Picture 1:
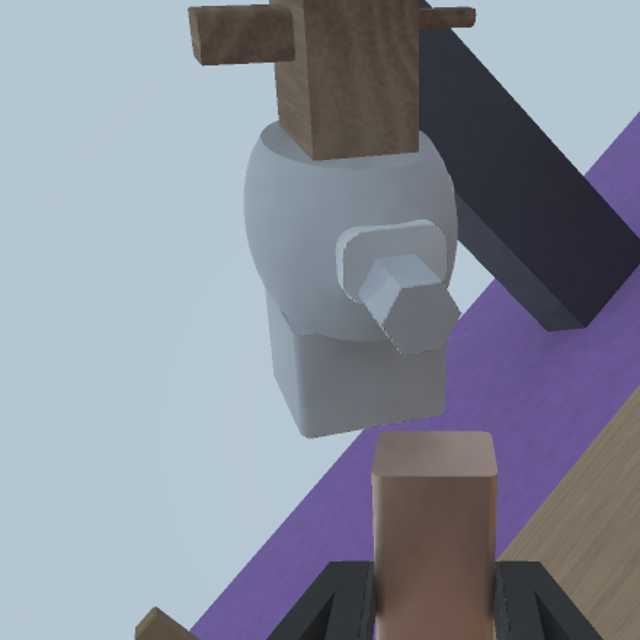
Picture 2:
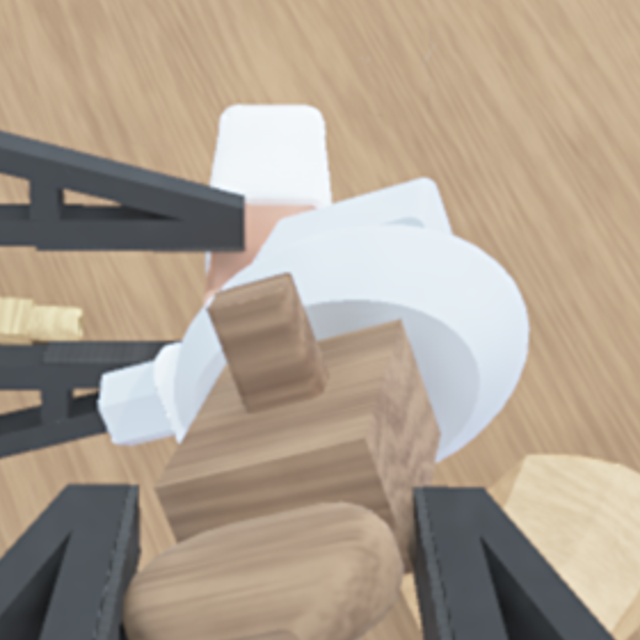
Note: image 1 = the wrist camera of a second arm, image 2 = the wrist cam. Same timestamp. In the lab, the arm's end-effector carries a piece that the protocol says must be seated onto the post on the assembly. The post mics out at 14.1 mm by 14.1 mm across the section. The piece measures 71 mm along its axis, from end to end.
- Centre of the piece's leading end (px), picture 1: (356, 393)
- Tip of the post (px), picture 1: (434, 452)
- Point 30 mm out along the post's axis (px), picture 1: (434, 188)
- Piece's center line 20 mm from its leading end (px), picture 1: (350, 244)
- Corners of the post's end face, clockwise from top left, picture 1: (378, 431), (491, 431), (498, 476), (370, 476)
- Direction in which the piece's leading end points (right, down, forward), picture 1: [-0.01, 0.85, 0.53]
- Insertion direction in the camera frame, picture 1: [0.00, 0.93, 0.36]
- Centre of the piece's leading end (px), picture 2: (378, 275)
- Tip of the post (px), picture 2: (265, 347)
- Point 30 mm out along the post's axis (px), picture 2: (261, 471)
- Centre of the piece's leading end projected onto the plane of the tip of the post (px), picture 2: (376, 265)
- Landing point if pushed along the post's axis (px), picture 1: (357, 417)

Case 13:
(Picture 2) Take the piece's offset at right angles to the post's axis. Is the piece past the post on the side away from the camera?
No

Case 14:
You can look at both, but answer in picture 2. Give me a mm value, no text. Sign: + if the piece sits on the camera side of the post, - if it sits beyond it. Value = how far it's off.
9.0

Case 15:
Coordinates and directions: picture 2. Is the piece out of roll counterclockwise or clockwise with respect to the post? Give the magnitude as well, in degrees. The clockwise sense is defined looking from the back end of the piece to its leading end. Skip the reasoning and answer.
20 degrees counterclockwise

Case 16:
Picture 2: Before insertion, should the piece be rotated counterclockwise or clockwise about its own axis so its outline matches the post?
Clockwise

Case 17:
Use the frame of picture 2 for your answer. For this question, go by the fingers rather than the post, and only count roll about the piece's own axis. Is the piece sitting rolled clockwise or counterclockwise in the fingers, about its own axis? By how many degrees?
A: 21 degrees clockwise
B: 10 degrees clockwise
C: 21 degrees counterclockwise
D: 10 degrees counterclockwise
C

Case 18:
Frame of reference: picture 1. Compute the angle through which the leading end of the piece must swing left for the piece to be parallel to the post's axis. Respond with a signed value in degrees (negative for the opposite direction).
0
